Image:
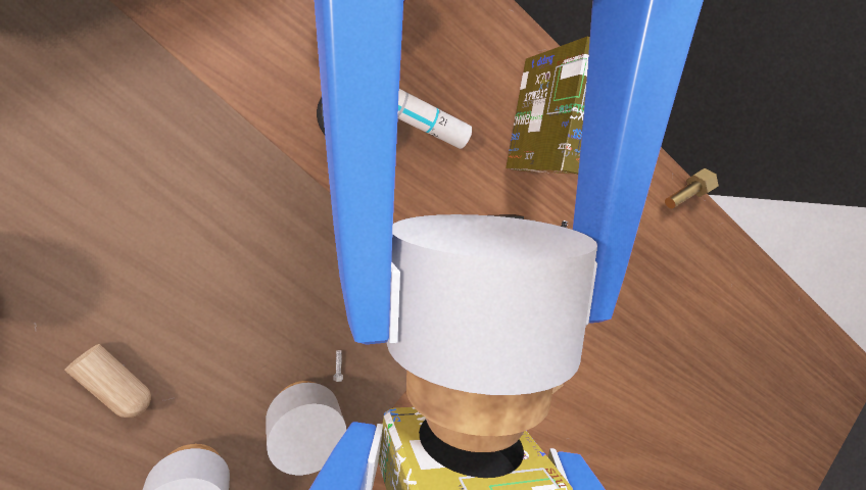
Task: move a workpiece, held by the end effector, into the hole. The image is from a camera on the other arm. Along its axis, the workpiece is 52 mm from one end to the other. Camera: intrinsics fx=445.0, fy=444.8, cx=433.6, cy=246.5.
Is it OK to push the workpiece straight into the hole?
Not yet. Swing the workpiece's tail end 5 deg right and 3 deg away from the camera, pivoting on its tip. Then slide it straight in.
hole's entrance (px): (471, 439)
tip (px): (474, 419)
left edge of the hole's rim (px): (420, 426)
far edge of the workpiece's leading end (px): (479, 394)
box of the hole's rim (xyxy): [419, 409, 523, 478]
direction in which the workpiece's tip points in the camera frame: [-0.05, 0.97, 0.24]
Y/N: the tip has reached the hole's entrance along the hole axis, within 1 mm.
no
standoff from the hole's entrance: 6.2 mm
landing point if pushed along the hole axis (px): (471, 439)
